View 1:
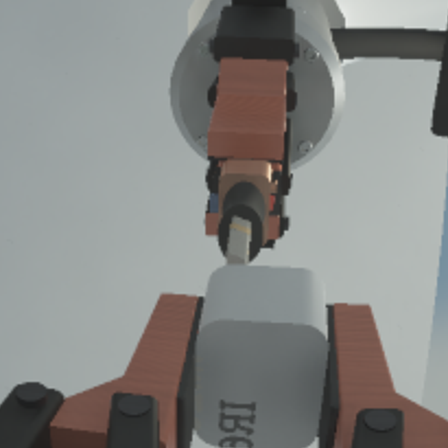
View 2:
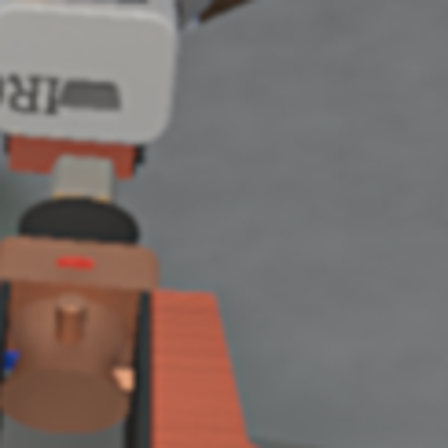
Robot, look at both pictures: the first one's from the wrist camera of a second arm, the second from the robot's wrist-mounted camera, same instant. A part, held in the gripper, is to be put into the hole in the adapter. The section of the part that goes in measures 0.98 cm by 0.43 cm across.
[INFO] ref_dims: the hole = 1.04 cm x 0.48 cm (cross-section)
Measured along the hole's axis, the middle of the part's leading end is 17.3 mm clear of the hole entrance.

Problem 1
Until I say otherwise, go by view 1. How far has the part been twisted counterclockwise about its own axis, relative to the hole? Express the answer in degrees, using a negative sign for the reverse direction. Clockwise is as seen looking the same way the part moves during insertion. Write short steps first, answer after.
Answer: Across its tip, its midline runs from (225, 272) to (245, 273)
Matched to the hole, that would run from (225, 272) to (245, 273)
So it's rolled about 0°
Answer: 0
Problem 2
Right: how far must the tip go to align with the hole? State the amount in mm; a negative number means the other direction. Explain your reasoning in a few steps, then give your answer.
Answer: Tip at (235, 273), hole at (249, 320)
Gap along the axis ≈ 17.3 mm
Pushed straight in, it lands at (229, 318)
Its miss has a component of 19.9 px left
Scale that way ≈ 5.28 px/mm
Offset = 19.9 / 5.28 = 3.8 mm
Answer: 3.8
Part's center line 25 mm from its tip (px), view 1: (242, 220)
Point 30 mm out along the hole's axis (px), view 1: (256, 245)
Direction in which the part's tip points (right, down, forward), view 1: [-0.11, 0.22, -0.97]
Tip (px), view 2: (84, 170)
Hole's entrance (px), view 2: (90, 95)
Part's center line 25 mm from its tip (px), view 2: (76, 263)
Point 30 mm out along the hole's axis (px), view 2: (81, 189)
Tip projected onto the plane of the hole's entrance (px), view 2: (88, 117)
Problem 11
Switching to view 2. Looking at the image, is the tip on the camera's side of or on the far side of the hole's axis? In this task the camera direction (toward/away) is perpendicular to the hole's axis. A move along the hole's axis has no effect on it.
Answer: Far side
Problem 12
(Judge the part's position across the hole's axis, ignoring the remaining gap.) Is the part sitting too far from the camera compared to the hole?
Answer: Yes
